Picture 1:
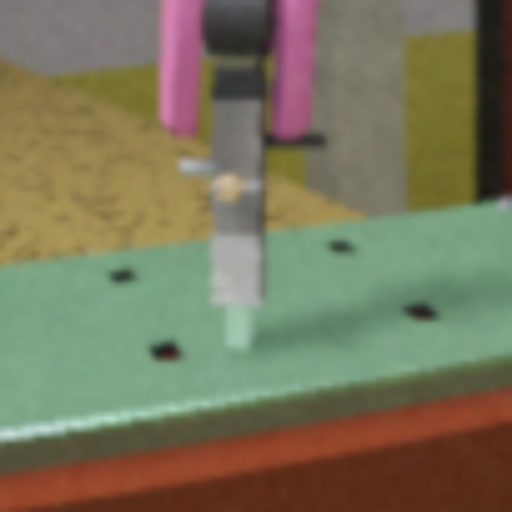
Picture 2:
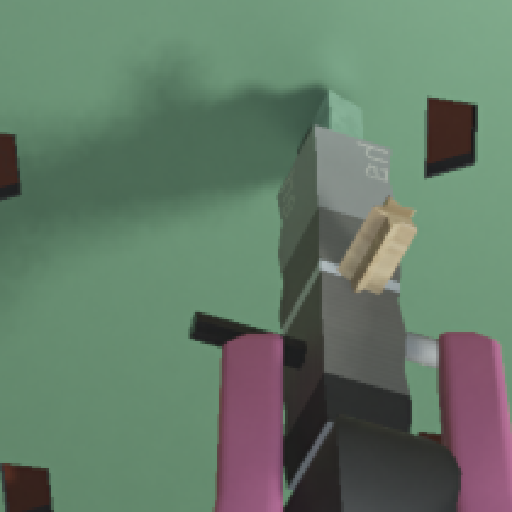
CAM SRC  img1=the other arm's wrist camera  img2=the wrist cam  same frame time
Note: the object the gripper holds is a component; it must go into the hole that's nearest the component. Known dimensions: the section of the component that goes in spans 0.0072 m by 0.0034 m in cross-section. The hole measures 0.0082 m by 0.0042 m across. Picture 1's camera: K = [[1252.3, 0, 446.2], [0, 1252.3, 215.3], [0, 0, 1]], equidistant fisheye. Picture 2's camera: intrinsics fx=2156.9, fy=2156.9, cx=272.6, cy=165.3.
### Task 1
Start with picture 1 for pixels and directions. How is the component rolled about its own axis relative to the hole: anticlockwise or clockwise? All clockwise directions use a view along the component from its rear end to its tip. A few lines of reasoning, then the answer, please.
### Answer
Across its tip, its midline runs from (228, 342) to (252, 343)
Matched to the hole, that would run from (229, 343) to (251, 341)
So it's rolled about 23° clockwise
Final answer: clockwise

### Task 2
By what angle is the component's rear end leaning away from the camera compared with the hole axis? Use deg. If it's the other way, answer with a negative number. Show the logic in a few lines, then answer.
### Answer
If it were straight, the component would be seen about 69° from end-on
It's seen about 76° from end-on
Its rear end leans 76 - 69 = 7° further from the camera, so its tip points nearer to the camera
Final answer: +7

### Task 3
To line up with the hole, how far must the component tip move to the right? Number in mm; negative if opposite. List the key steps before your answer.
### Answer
Tip at (240, 342), hole at (165, 351)
Gap along the axis ≈ 0.7 mm
Pushed straight in, it lands at (240, 346)
Its miss has a component of 75.1 px to the right
Scale that way ≈ 6.81 px/mm
Offset = 75.1 / 6.81 = 11.0 mm
Final answer: -11.0

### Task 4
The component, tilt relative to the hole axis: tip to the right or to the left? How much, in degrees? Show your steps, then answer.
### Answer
Tip at (240, 342)
30 mm back along its center line: (239, 137)
If it were straight, that would be at (228, 141)
The difference has a component of 12.7 px to the right
At about 7.07 px/mm, that's 12.7 / 7.07 = 1.8 mm
Its rear end leans asin(1.8 / 30) = 3° that way, so its tip points to the left
Final answer: left, 3°
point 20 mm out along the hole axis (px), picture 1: (154, 219)
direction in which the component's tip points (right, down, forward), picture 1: [-0.02, 0.99, 0.14]
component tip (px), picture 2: (330, 124)
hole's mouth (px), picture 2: (451, 136)
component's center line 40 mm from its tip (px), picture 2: (348, 467)
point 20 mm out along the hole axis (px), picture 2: (491, 269)
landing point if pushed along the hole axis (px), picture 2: (330, 120)

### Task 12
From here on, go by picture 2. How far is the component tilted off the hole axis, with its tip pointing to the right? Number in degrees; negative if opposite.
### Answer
+6

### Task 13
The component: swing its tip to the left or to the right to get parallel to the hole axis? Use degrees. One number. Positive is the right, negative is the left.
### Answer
-6
